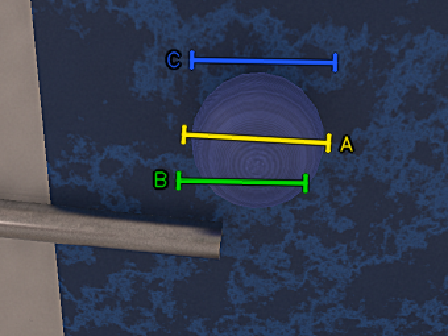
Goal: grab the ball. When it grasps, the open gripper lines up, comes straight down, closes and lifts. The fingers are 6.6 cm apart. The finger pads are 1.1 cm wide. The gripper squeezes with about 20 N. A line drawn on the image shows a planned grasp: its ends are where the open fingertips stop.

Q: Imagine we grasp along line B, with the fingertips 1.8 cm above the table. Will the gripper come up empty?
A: Yes
